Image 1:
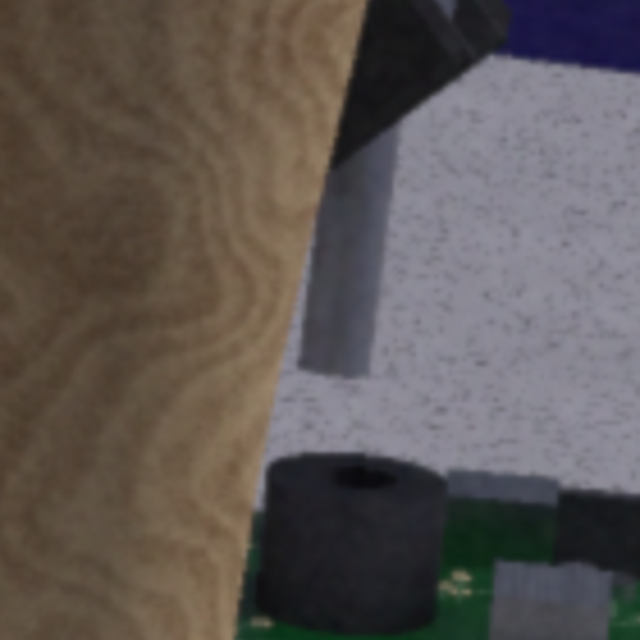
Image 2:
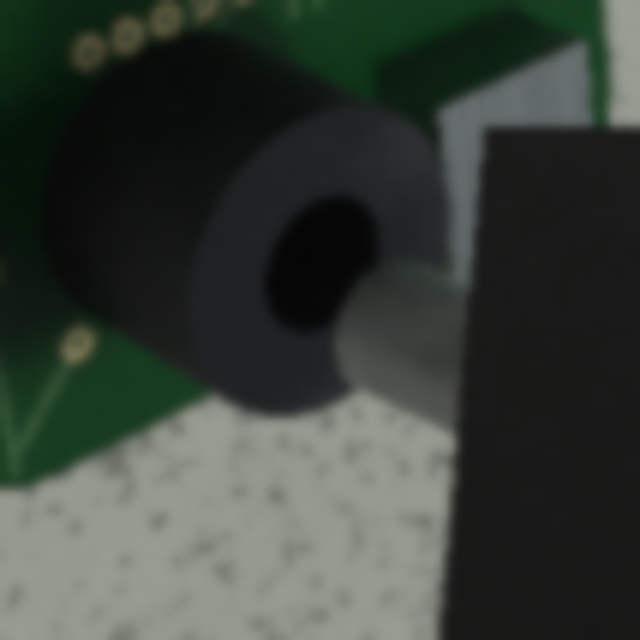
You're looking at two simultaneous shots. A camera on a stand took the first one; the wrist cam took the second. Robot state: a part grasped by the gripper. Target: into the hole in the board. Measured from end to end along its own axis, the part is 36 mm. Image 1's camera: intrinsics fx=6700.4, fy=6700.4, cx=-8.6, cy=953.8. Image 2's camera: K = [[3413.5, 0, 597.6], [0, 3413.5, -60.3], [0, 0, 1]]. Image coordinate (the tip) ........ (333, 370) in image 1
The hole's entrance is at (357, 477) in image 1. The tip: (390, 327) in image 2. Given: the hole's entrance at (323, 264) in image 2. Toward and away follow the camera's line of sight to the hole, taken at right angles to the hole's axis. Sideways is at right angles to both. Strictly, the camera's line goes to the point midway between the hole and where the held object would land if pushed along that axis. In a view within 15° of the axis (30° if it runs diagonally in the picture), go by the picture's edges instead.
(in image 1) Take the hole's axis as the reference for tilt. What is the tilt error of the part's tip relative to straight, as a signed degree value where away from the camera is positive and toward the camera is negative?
-4°

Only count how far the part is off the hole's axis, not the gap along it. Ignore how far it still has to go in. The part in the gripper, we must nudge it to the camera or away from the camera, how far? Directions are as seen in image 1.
To the camera, 1.6 mm.

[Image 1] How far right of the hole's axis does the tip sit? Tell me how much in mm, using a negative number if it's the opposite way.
-2.7

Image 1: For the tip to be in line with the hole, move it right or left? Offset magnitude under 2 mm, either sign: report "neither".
right

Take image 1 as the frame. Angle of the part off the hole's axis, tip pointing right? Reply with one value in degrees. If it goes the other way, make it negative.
-2

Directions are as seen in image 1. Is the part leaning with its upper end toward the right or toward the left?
Its upper end is leaning toward the right.
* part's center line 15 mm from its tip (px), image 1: (356, 188)
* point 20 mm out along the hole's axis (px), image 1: (379, 237)
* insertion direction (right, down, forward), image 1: [-0.07, 0.94, 0.34]
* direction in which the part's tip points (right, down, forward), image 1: [-0.11, 0.95, 0.28]
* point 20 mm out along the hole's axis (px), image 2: (626, 437)
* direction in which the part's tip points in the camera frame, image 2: [-0.69, -0.22, 0.69]
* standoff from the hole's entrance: 8.3 mm
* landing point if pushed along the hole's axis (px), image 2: (271, 258)
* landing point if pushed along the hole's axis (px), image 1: (324, 469)
